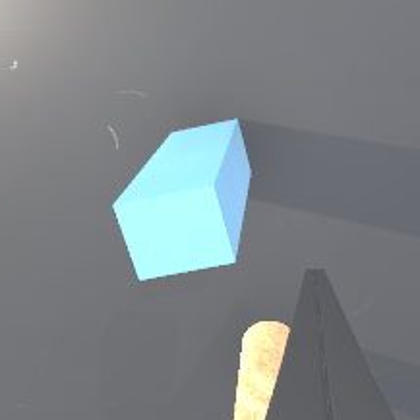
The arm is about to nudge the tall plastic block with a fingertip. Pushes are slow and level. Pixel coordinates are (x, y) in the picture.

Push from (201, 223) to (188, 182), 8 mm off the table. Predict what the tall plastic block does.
It slides, and turns clockwise by about 20° (seen from above).
